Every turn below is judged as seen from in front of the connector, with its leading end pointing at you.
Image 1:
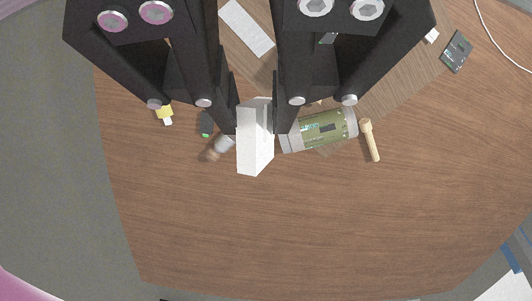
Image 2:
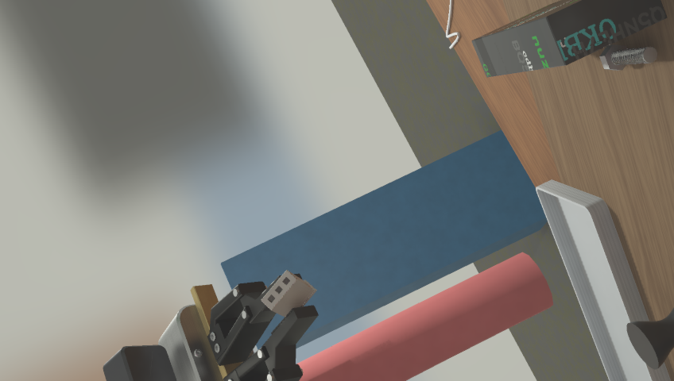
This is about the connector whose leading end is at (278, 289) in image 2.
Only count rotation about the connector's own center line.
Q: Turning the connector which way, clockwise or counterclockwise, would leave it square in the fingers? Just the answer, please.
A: clockwise
